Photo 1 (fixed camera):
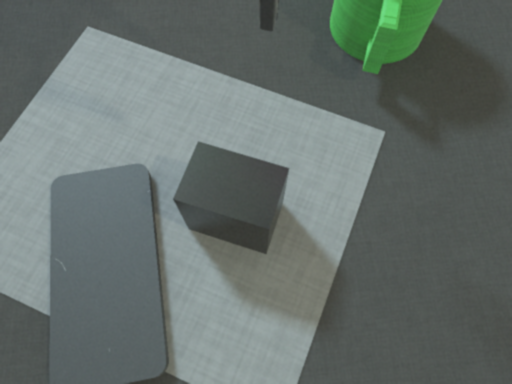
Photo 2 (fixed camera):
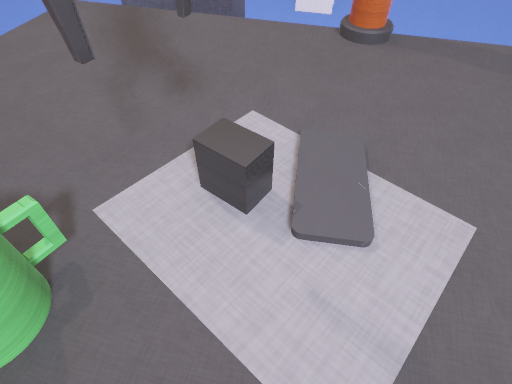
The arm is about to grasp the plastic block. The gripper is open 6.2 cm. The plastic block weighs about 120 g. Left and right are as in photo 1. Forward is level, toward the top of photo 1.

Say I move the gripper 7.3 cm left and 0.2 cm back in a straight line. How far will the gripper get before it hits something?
All the way
